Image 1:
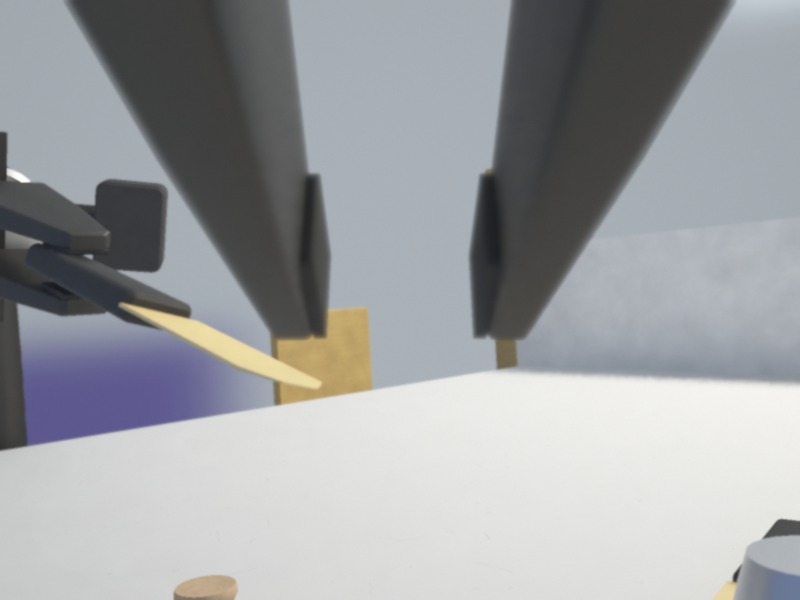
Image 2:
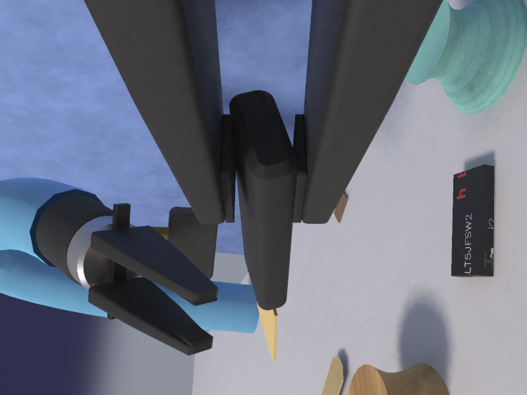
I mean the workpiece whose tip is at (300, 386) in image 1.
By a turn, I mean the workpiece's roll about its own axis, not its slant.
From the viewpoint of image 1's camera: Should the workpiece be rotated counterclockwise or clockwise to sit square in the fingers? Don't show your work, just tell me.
counterclockwise
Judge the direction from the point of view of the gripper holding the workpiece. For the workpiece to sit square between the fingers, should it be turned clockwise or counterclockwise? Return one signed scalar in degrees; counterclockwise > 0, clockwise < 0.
-16
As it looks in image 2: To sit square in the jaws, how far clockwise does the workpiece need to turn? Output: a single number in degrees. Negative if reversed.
+16
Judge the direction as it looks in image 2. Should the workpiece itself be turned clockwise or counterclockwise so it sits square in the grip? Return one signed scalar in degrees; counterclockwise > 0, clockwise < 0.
-16
